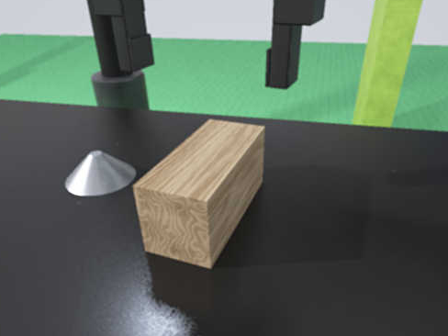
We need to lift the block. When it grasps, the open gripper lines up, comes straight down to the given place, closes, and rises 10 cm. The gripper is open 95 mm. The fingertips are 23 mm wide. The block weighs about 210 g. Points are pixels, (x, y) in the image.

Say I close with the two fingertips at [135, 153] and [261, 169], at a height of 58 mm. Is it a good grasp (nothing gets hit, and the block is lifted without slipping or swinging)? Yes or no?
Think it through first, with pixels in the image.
Way in: clear.
Between the pads: nothing. They close 3 mm short of it.
Answer: No
